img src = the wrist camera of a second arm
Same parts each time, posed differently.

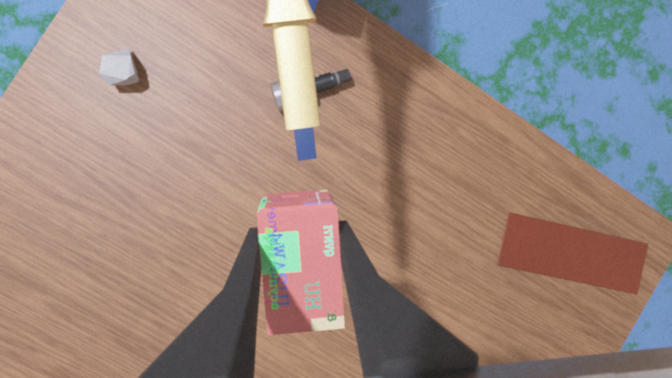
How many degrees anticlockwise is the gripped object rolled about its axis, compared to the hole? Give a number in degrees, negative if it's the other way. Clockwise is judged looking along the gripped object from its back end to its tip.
+1

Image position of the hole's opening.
(289, 196)

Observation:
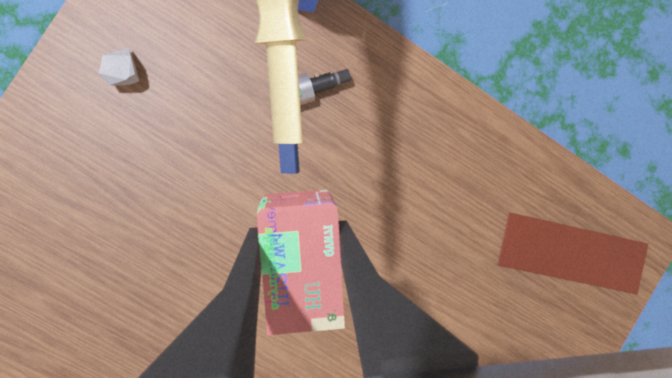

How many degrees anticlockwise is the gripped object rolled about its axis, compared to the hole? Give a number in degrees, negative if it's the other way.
-31

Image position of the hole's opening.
(289, 196)

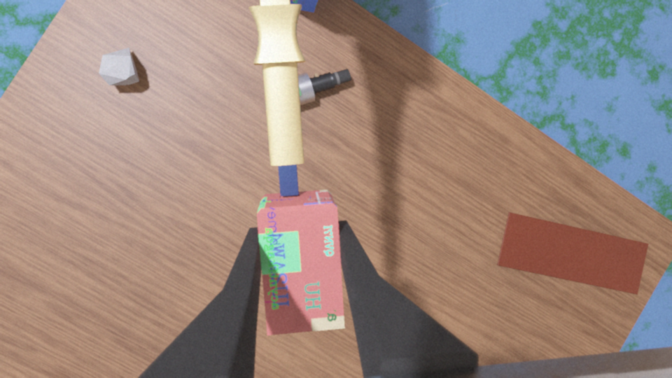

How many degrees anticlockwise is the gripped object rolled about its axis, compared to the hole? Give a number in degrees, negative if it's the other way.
0

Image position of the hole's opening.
(289, 196)
